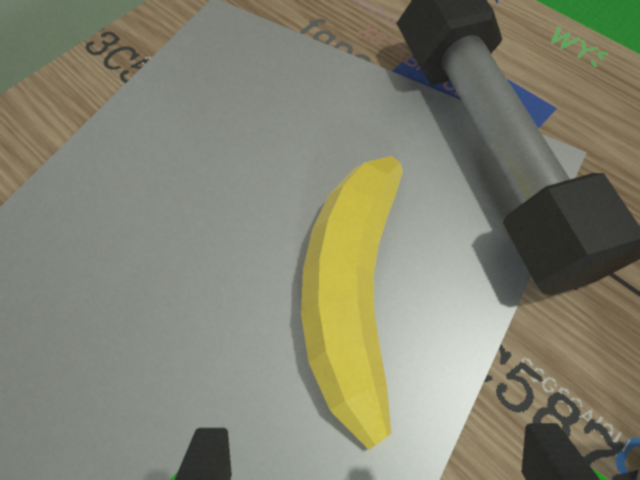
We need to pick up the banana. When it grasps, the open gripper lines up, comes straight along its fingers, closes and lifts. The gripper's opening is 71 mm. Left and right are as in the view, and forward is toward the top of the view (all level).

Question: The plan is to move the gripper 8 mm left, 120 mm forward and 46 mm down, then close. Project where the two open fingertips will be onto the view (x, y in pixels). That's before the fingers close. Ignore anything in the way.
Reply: [256, 159] and [417, 154]

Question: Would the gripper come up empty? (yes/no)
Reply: yes

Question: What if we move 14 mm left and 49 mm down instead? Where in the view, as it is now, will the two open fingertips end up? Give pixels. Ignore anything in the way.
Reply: [216, 457] and [427, 454]

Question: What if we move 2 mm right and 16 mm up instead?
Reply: [223, 449] and [556, 445]

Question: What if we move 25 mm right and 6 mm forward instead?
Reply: [330, 423] and [618, 419]
